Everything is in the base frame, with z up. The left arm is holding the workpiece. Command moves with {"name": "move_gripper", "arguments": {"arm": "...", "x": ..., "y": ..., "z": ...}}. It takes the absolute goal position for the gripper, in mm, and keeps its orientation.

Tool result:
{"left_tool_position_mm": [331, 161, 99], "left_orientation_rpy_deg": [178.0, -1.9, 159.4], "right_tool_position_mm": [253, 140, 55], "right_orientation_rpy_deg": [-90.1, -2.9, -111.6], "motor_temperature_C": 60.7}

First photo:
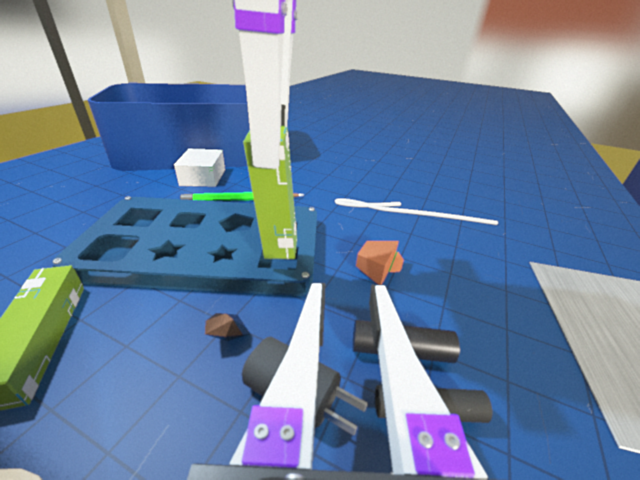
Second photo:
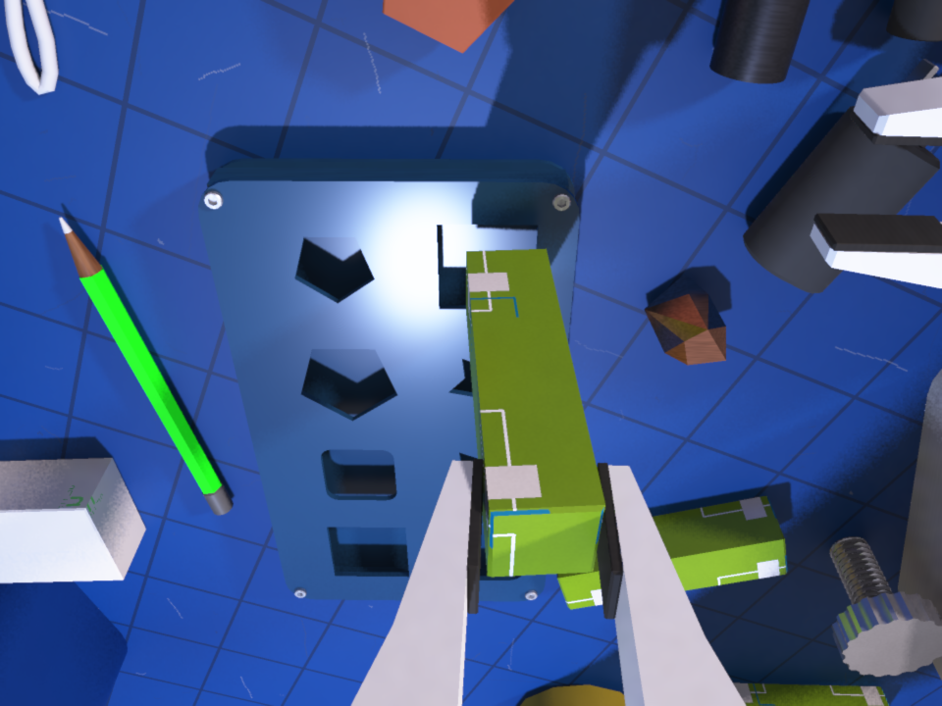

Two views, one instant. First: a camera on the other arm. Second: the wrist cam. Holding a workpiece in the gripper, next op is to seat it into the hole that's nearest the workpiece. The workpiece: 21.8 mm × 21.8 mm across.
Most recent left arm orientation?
[178.0, -1.9, 159.4]
